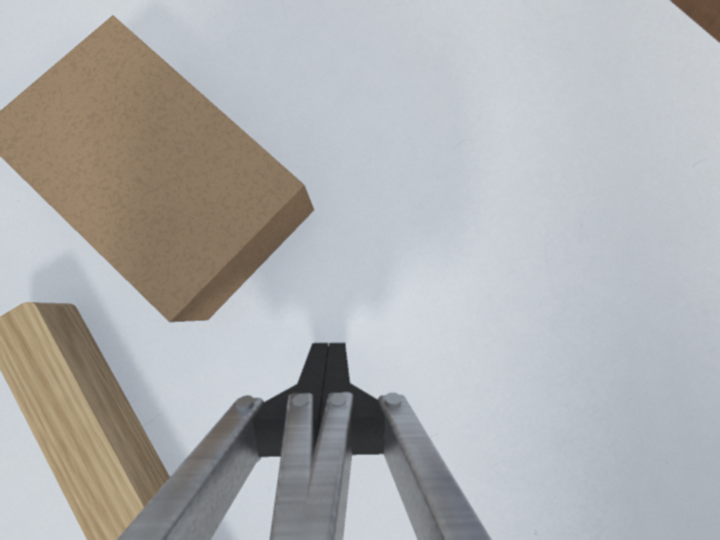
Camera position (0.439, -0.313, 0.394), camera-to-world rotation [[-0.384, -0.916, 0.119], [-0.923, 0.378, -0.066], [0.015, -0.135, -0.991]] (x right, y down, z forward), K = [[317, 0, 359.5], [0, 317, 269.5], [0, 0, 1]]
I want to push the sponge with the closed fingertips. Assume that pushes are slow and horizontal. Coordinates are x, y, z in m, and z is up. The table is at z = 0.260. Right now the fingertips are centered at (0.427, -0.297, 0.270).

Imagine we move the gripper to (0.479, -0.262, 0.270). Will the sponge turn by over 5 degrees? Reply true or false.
true

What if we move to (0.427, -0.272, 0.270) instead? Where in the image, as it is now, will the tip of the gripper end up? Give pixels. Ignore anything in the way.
(267, 384)

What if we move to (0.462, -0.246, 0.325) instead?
(20, 332)
